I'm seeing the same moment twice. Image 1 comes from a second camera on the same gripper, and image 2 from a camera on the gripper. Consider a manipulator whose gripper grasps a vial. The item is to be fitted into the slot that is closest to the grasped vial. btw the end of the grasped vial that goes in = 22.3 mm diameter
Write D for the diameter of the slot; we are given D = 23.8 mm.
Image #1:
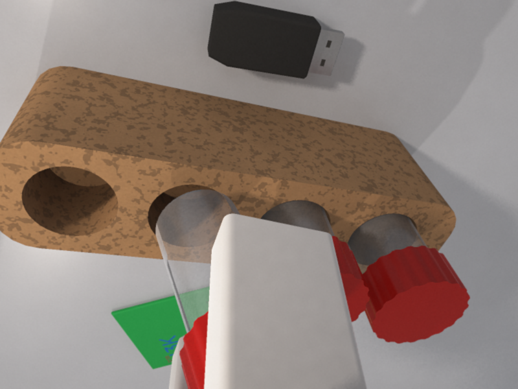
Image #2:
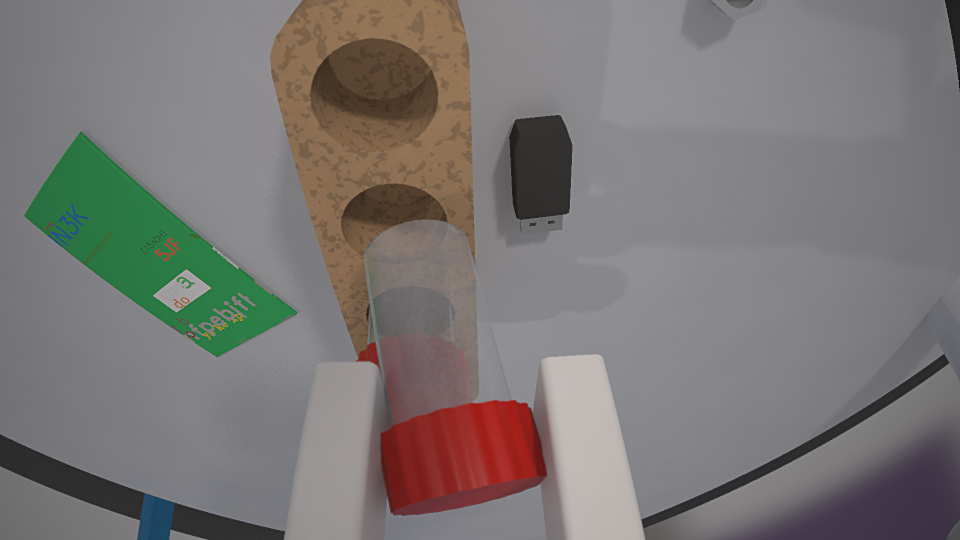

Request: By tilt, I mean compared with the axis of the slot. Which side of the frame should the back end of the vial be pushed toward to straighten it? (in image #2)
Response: Left
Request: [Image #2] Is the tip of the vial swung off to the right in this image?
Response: No.
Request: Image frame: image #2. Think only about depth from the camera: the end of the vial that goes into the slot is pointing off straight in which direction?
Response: Toward the camera
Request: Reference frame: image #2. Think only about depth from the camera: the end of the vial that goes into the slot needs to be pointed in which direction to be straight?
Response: Away from the camera
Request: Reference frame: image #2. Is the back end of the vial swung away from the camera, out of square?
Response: Yes
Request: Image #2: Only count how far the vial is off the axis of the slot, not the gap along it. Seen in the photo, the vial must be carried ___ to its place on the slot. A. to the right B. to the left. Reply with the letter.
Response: B
